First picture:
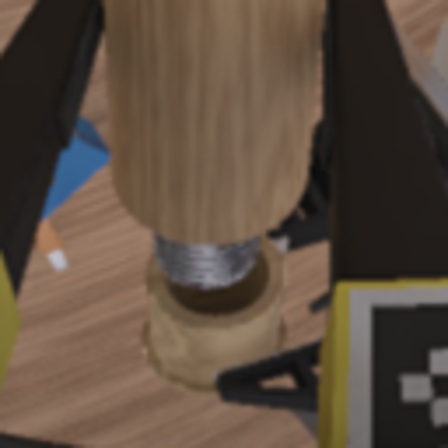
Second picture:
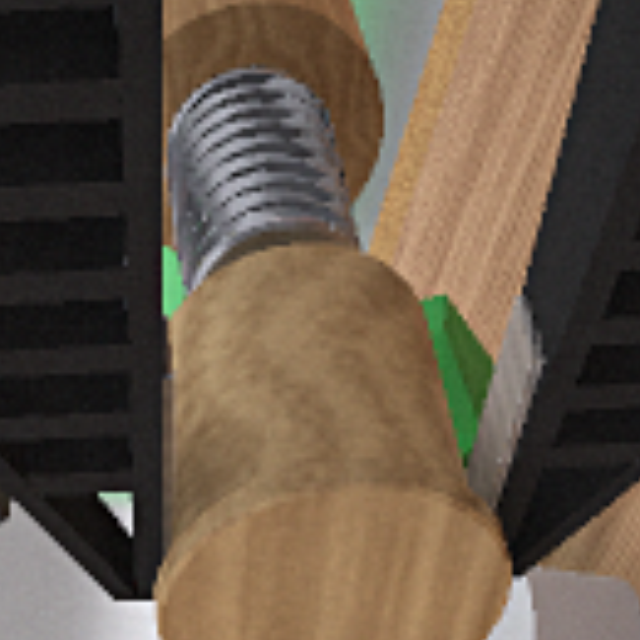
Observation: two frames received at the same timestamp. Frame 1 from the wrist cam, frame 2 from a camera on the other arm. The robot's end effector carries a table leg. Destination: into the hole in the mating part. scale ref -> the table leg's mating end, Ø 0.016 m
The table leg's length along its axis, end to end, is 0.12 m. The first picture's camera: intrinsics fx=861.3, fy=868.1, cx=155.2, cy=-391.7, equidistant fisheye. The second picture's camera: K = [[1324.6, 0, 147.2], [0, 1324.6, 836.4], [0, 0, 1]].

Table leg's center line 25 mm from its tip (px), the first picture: (209, 155)
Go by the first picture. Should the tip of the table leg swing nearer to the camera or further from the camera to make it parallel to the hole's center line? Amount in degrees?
1° nearer
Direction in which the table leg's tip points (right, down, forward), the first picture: [0.02, 0.95, 0.31]
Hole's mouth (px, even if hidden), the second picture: (290, 361)
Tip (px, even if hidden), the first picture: (206, 247)
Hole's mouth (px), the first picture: (216, 272)
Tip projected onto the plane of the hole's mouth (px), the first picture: (205, 275)
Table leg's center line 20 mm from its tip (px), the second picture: (250, 161)
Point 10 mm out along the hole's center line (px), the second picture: (277, 280)
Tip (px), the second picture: (278, 304)
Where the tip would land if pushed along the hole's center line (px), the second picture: (290, 378)
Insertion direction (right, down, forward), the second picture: [0.06, 0.86, -0.50]
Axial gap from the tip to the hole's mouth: 9 mm
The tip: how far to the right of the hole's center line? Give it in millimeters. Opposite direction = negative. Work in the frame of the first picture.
-2
